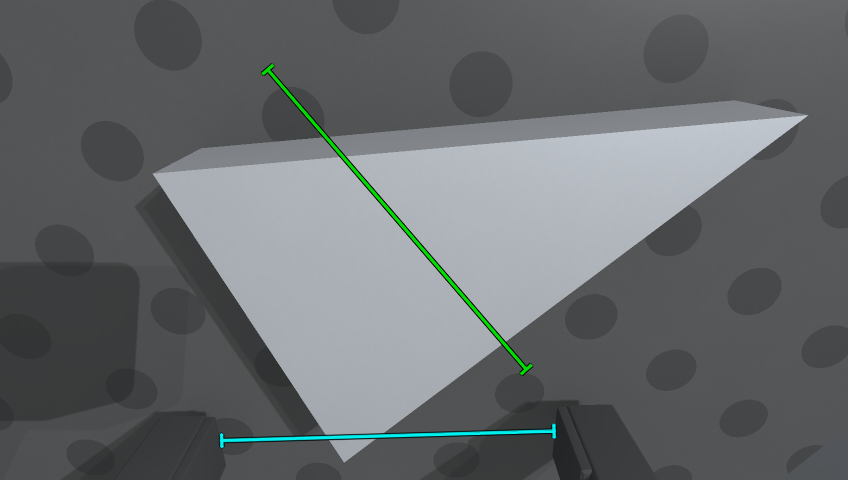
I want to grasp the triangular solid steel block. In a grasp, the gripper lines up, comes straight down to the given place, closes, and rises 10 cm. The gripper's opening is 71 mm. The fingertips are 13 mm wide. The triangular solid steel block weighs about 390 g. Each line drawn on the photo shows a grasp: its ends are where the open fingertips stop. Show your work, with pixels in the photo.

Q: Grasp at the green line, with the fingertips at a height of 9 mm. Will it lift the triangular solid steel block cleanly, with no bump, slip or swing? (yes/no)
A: Open fingertips: (267, 69) and (526, 369)
Way in: clear.
The fingers overlap it by 9 mm from their tips.
Width at the pads: 46 mm
Once gripped, the pads press on it about 20° from head-on.
Weight: about 390 g
Center of mass: (423, 248), 3 mm horizontally from the middle of where it's gripped
The pads can hold that.
Answer: yes
